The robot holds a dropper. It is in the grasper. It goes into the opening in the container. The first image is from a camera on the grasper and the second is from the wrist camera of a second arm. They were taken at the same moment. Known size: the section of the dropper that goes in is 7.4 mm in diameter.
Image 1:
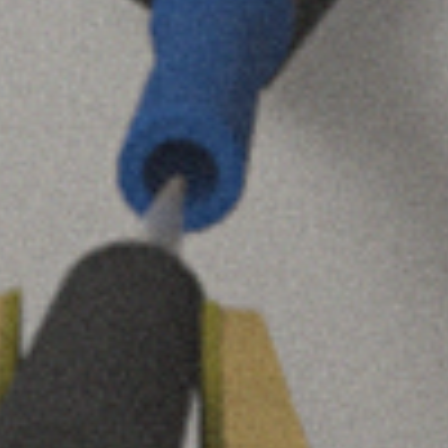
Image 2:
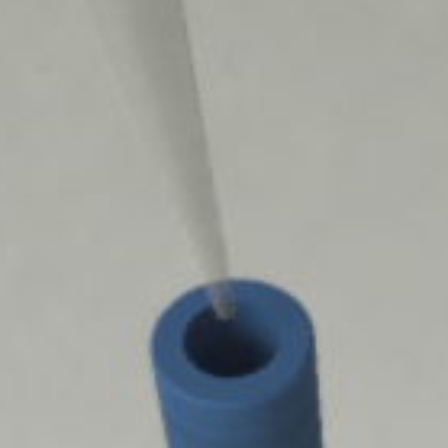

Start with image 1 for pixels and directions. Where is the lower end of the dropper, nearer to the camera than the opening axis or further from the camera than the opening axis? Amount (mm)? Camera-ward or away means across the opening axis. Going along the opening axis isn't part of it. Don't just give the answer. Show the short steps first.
Image 1: tip at (177, 184), opening at (180, 175)
Image 2: tip at (226, 312), opening at (231, 338)
Let g be the gap along the axis, d the offset away from image 1's camera, and s the offset to the right in image 1
s ≈ 0.0 mm
In image 1 it looks 1.0 mm out along the axis: 0.34 g + 0.94 d = 1.0
In image 2 it looks 2.1 mm out along the axis: 0.63 g - 0.33 d + 0.7 s = 2.1
Solving: g = 3.3 mm, d = -0.1 mm
Answer: nearer, 0.1 mm
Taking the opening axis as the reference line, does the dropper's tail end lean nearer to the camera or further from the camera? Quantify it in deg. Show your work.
If it were straight, the dropper would be seen about 20° from end-on
It's seen about 14° from end-on
Its tail end leans 20 - 14 = 6° nearer to the camera, so its tip points further from the camera
Answer: nearer, 6°
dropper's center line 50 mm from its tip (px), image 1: (120, 346)
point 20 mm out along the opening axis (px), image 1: (160, 247)
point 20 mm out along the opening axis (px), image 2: (209, 163)
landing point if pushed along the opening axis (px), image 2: (230, 338)
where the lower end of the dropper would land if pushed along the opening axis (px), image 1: (180, 173)
